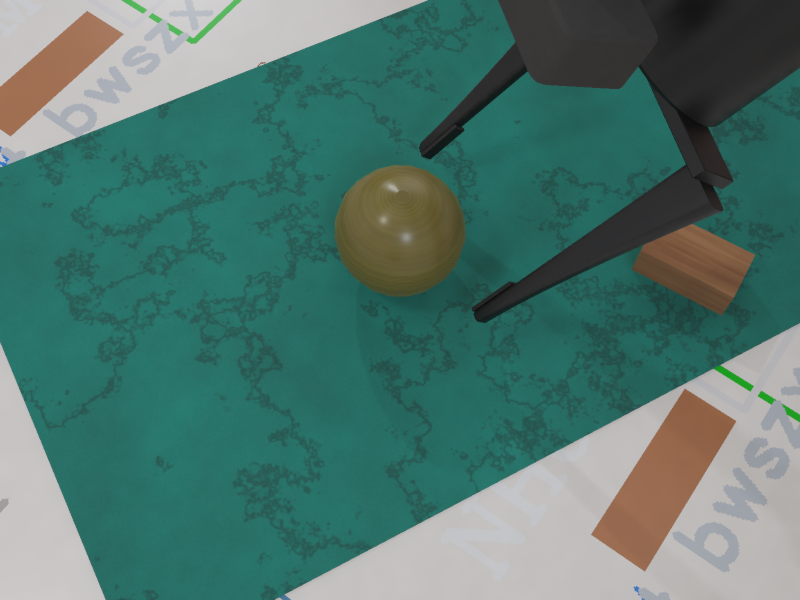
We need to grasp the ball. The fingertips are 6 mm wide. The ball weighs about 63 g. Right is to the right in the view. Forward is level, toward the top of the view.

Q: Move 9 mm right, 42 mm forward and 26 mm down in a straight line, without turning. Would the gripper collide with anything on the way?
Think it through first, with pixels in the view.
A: Path of the gripper's tip: (449, 231) to (461, 185)
Height above the table: 22 mm to -4 mm
After 39 mm, a finger hits the table at (488, 269).
Answer: Yes.
